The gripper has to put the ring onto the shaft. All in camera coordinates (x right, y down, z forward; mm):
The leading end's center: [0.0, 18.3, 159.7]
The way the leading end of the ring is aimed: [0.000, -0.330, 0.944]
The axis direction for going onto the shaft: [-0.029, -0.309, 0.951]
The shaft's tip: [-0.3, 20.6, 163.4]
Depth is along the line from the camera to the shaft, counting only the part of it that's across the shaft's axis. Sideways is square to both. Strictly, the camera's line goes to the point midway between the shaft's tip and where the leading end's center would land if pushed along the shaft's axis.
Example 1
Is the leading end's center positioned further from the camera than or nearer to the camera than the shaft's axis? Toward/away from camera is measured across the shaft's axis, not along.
nearer

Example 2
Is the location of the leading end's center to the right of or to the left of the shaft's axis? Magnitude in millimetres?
right, 0.5 mm

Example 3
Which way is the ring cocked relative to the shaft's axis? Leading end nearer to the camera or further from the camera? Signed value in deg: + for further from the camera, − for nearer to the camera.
-1

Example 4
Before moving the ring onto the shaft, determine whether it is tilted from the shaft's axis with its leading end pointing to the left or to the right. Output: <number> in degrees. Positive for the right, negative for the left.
2
